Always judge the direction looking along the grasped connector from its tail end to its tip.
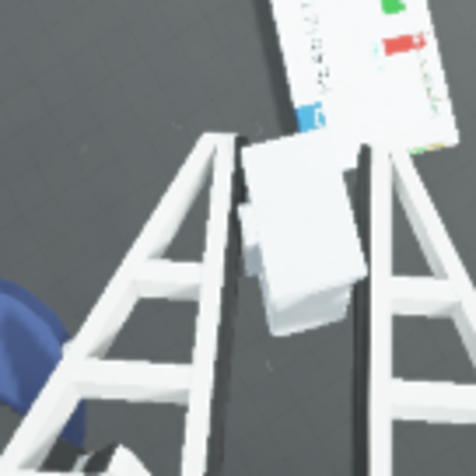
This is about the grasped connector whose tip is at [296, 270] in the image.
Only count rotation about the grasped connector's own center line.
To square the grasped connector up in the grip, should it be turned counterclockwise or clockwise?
Clockwise
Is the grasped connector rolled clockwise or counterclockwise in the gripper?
Counterclockwise
